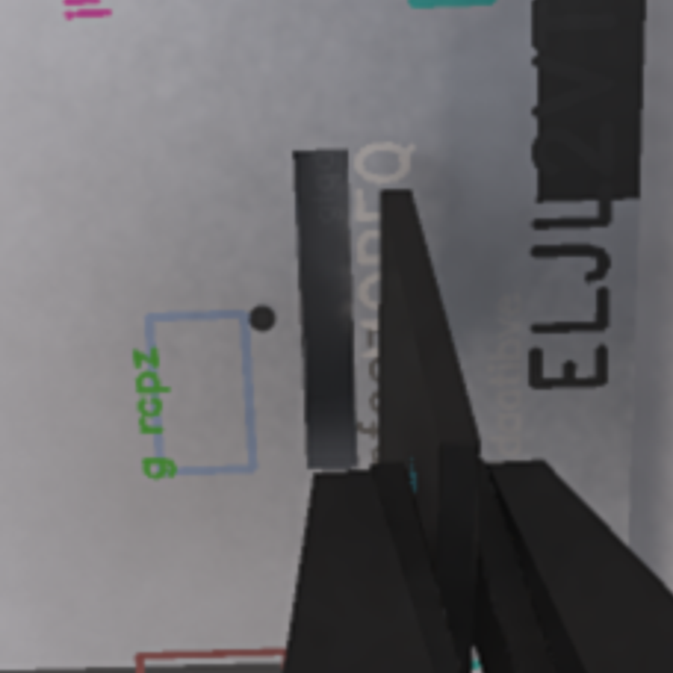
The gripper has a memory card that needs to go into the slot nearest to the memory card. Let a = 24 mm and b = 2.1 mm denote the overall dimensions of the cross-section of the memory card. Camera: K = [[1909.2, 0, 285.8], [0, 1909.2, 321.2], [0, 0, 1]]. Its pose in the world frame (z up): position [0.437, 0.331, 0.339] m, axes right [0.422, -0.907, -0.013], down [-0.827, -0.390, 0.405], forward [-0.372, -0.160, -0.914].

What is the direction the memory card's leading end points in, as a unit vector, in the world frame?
[0.03, 0.08, -1.00]
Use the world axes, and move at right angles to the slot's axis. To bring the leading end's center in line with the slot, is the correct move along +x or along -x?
-x
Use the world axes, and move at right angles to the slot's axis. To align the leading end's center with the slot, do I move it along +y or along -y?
+y
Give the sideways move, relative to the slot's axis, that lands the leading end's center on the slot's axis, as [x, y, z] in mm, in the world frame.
[-4.3, 2.9, 0.0]
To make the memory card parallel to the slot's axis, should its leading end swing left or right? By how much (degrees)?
3 degrees right
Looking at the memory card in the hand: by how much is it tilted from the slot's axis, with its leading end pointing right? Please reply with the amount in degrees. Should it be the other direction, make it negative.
-3
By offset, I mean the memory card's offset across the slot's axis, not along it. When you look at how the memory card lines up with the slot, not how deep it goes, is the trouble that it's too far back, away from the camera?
No
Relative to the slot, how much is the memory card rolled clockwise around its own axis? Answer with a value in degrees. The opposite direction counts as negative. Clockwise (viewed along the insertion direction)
+1
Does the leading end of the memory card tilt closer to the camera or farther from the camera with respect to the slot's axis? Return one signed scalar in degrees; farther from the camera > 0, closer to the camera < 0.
-4
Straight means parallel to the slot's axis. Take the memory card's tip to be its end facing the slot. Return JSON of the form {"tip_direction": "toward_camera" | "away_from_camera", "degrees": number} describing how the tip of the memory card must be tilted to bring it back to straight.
{"tip_direction": "away_from_camera", "degrees": 4}
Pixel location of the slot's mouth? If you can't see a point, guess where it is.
[326, 315]
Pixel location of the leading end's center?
[393, 350]
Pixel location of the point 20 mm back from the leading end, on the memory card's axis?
[428, 512]
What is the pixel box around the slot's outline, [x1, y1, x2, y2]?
[292, 148, 358, 470]
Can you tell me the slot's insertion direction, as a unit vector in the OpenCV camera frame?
[0.01, -0.40, 0.91]
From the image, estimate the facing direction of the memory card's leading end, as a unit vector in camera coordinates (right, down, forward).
[-0.05, -0.46, 0.89]
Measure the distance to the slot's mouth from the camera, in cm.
14.2 cm
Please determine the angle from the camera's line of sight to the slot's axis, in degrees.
24
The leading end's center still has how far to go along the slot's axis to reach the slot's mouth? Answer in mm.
12.1 mm
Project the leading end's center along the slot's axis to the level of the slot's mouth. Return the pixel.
[387, 281]
